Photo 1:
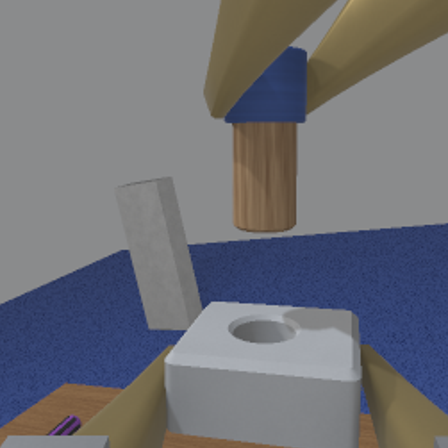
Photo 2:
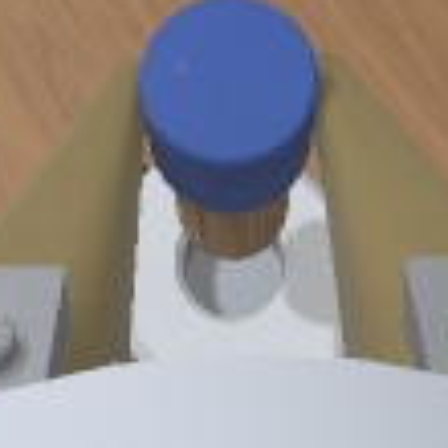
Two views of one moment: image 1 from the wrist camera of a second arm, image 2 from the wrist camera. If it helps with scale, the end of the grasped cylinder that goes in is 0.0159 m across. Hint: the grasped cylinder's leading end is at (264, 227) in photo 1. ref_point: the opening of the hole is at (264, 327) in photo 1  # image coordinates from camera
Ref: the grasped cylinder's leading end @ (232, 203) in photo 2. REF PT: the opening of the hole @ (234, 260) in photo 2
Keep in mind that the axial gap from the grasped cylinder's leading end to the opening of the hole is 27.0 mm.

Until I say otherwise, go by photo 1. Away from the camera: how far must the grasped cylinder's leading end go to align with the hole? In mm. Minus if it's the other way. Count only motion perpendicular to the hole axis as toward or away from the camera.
0.0
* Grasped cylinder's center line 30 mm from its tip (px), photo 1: (264, 106)
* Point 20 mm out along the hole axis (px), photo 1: (264, 253)
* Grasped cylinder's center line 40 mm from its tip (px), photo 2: (228, 84)
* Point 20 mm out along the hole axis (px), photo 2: (232, 219)
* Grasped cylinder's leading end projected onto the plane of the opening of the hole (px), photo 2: (234, 260)
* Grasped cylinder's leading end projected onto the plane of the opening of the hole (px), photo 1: (264, 327)
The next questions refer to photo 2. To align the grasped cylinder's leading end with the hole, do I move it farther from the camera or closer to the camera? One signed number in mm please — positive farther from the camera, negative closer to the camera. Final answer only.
0.0
